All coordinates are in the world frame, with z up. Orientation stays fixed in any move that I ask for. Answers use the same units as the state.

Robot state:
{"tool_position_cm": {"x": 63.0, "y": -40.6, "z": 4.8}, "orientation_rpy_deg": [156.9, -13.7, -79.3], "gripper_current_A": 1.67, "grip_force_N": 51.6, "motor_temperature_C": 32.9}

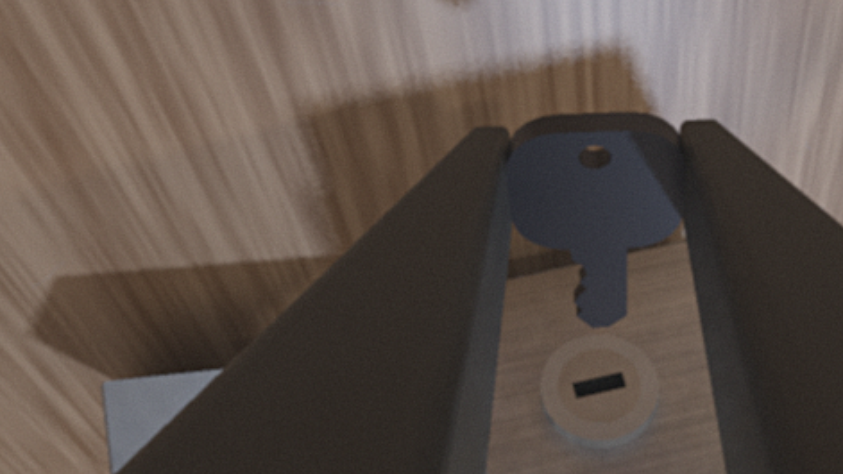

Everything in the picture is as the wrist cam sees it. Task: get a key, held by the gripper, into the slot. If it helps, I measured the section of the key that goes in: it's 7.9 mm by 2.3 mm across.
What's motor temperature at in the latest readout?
32.9 C
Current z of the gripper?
4.8 cm
